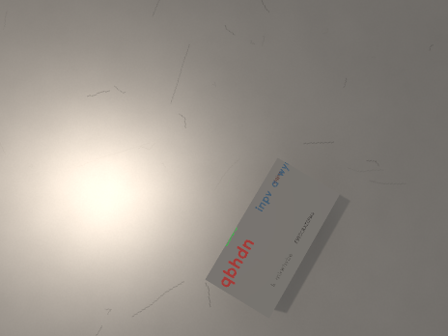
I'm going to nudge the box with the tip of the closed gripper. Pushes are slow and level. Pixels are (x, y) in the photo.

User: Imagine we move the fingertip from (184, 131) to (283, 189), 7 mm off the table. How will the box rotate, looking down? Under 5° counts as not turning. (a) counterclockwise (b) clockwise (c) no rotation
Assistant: b
